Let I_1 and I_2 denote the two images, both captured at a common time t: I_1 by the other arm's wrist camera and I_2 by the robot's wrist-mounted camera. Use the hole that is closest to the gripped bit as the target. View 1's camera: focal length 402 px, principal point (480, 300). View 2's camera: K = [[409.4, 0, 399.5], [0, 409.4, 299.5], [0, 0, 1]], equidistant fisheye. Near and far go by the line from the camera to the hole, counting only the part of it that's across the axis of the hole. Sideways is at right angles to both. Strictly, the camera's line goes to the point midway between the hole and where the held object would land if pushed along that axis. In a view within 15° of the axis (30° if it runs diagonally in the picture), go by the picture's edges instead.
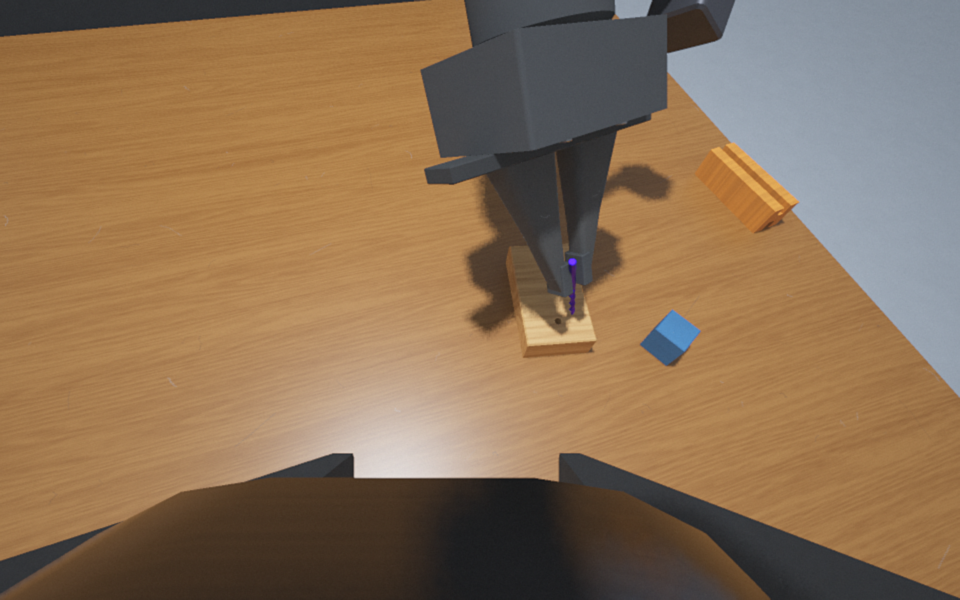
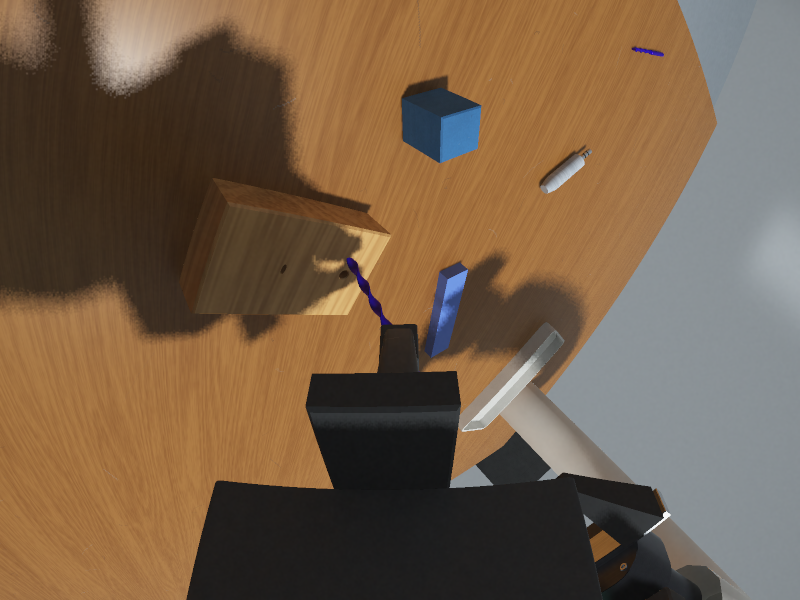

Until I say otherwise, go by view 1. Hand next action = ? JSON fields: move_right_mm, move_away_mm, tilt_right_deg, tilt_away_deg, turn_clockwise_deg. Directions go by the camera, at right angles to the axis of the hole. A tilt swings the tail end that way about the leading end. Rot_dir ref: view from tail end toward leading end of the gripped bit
{"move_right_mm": -4.6, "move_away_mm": -8.0, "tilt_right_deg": 11, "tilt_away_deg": 12, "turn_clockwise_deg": 0}
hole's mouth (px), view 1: (558, 320)
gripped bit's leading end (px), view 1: (571, 312)
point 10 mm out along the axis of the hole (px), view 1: (562, 312)
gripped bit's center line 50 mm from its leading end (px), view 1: (572, 271)
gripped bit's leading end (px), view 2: (349, 259)
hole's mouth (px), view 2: (344, 275)
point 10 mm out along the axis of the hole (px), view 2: (357, 290)
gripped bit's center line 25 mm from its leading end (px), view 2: (380, 314)
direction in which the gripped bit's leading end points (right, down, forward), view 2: [-0.48, -0.80, 0.37]
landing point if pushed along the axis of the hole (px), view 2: (346, 255)
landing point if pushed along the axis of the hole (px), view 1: (570, 314)
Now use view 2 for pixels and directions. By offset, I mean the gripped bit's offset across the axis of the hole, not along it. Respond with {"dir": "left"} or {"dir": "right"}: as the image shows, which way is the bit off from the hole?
{"dir": "right"}
